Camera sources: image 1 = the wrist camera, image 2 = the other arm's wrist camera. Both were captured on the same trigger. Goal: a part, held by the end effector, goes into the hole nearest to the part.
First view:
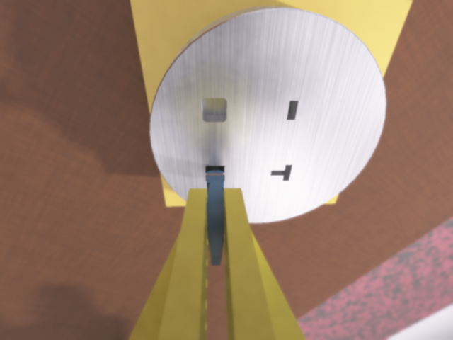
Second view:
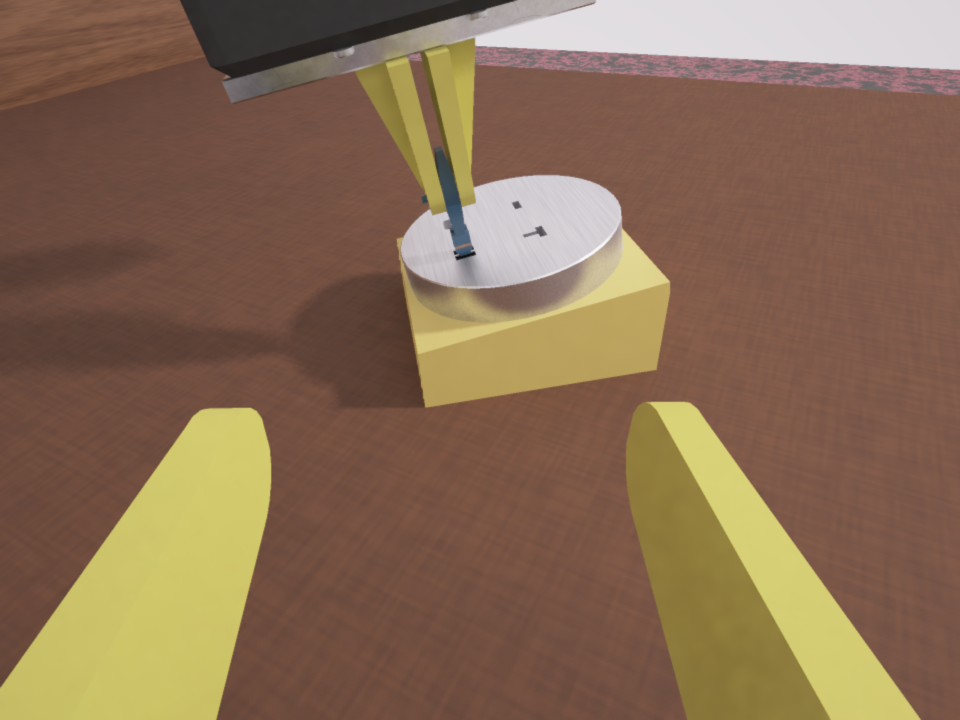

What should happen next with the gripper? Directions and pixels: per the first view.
It's lined up and straight, so slide it straight in.
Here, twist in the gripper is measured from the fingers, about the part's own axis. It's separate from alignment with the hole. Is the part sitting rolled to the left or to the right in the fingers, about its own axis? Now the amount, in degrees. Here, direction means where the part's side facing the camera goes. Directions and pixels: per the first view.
0°
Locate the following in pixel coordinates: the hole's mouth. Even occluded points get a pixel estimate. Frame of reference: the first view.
[215, 173]
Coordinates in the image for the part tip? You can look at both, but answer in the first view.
[215, 174]
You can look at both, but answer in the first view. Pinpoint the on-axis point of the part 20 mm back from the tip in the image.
[215, 216]
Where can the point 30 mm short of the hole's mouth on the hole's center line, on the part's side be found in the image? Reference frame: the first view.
[215, 244]
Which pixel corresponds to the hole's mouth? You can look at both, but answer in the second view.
[464, 252]
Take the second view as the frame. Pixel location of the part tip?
[464, 252]
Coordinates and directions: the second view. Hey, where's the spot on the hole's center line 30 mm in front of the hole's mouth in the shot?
[442, 163]
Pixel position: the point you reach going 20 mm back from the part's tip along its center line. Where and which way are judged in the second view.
[450, 195]
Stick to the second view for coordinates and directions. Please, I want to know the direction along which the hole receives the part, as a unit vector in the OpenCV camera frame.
[0.20, 0.75, 0.63]
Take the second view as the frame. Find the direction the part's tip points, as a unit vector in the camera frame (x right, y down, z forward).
[0.20, 0.75, 0.63]
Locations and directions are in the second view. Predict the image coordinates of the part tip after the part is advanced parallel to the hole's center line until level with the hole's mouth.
[464, 252]
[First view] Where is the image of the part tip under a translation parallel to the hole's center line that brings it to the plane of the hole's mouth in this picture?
[215, 173]
